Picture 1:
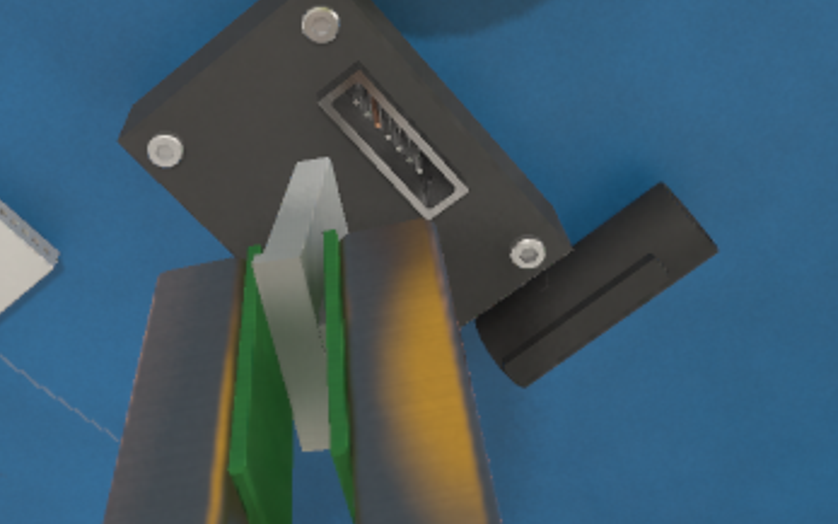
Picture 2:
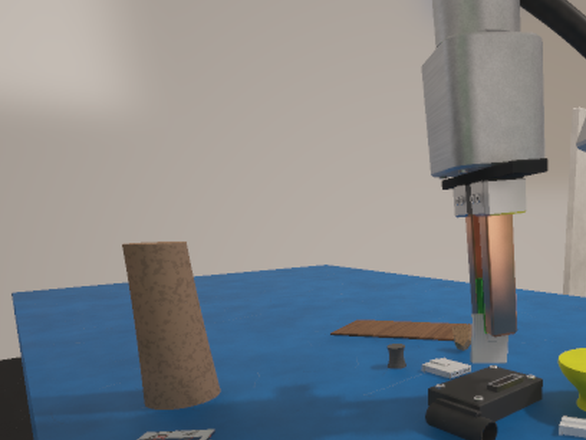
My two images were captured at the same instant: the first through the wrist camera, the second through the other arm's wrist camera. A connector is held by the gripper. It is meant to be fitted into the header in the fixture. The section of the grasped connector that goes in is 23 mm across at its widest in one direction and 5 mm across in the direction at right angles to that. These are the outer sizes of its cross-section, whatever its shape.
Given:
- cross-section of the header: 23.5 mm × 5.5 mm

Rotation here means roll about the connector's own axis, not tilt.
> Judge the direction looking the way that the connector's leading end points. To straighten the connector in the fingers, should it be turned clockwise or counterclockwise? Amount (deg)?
1 degree counterclockwise
